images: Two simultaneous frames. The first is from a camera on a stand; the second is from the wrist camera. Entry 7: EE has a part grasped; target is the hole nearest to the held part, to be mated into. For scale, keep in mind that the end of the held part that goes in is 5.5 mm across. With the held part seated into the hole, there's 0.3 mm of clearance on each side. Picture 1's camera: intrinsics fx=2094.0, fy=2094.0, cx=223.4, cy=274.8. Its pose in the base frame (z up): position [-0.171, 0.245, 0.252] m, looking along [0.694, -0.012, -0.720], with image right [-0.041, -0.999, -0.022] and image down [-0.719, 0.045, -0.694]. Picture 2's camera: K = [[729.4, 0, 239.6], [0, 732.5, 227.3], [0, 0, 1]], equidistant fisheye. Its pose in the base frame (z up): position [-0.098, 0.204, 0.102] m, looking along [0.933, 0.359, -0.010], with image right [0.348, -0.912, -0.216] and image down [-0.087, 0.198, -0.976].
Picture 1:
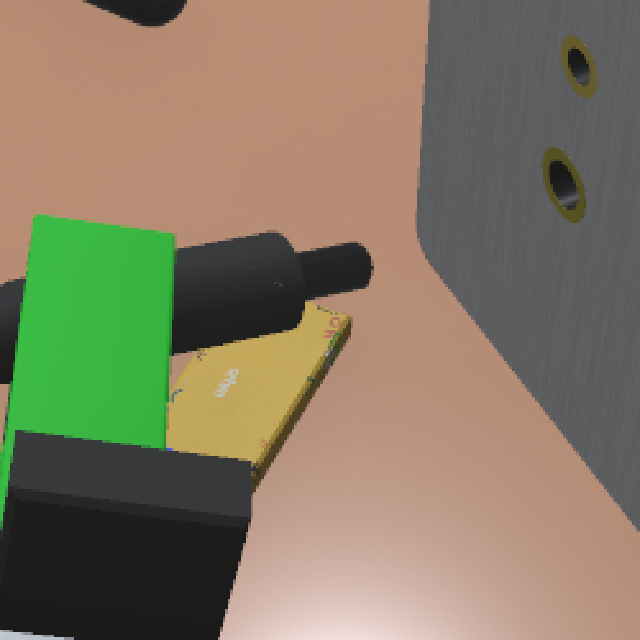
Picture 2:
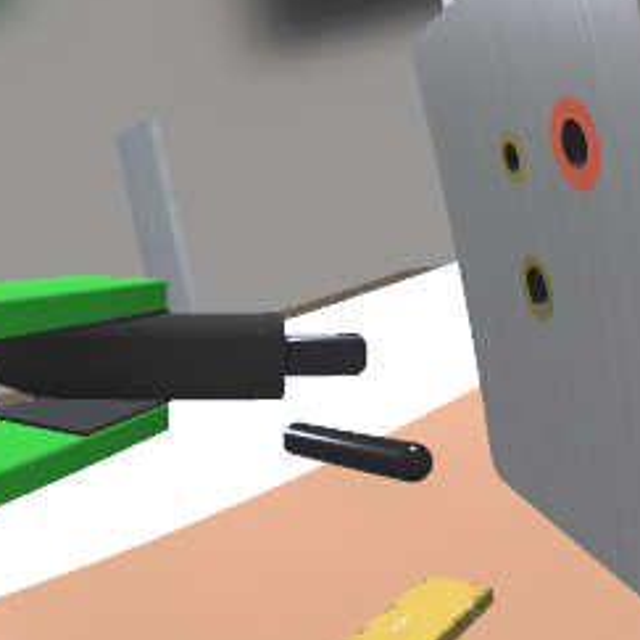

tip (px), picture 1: (364, 264)
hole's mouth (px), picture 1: (563, 185)
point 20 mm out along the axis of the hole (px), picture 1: (412, 241)
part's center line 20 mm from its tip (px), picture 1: (208, 295)
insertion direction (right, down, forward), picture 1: [0.90, -0.33, 0.29]
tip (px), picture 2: (364, 354)
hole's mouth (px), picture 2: (537, 288)
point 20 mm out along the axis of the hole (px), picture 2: (400, 324)
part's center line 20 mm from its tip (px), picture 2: (211, 356)
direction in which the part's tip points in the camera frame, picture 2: [1.00, 0.00, 0.05]
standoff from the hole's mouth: 25.1 mm
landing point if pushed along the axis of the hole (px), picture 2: (535, 308)
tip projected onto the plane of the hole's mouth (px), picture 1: (552, 194)
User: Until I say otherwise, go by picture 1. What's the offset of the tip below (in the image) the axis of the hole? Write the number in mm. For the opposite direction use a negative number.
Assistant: 0.5
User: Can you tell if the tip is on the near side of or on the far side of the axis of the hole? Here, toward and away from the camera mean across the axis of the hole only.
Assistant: far side
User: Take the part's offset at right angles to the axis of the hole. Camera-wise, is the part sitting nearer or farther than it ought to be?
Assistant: farther
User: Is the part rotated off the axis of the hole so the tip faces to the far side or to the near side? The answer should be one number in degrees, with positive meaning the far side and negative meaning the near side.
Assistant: 10
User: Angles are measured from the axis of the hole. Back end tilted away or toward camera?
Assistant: toward
